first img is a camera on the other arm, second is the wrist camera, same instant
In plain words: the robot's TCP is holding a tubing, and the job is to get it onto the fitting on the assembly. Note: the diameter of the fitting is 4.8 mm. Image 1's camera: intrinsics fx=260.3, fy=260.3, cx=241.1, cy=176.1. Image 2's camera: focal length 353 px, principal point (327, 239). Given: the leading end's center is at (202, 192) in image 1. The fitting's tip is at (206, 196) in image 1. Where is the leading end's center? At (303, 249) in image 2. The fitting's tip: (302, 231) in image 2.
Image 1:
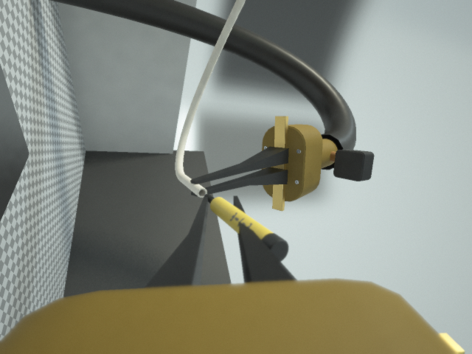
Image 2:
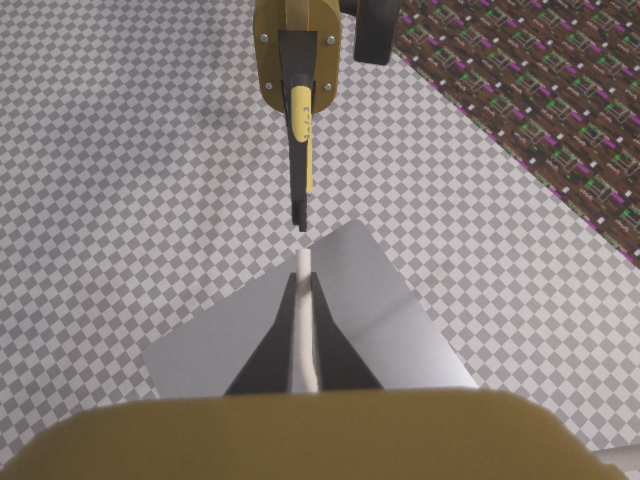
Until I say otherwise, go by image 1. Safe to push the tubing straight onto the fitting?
Yes. It's lined up and straight, so guide it straight on.
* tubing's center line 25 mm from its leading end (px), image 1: (191, 184)
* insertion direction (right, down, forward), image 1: [0.47, 0.21, -0.86]
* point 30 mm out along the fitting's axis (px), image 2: (303, 290)
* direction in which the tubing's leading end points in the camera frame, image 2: [-0.02, -0.99, 0.15]
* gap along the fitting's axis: 9.3 mm
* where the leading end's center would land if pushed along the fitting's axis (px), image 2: (302, 231)
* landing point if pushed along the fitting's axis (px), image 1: (206, 196)
